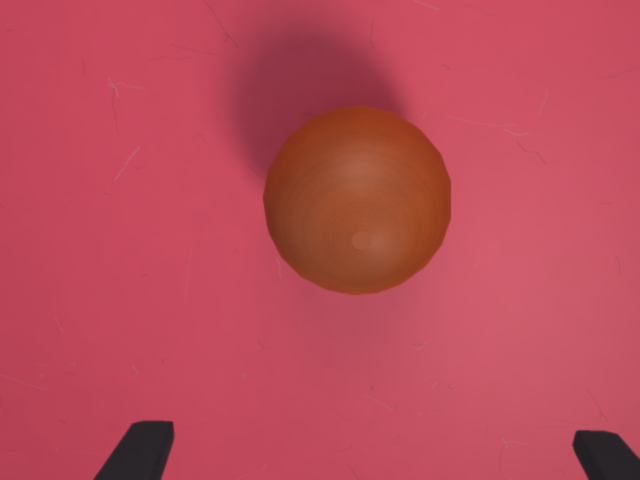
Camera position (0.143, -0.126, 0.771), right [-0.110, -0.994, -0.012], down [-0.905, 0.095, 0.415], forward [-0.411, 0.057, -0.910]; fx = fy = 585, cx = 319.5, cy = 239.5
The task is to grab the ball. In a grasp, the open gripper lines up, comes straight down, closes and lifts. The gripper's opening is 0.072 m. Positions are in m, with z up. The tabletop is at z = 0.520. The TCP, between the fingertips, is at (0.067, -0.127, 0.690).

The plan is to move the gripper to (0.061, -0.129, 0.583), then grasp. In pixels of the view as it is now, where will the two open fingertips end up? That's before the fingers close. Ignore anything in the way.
(256, 224) and (462, 228)

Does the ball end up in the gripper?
No
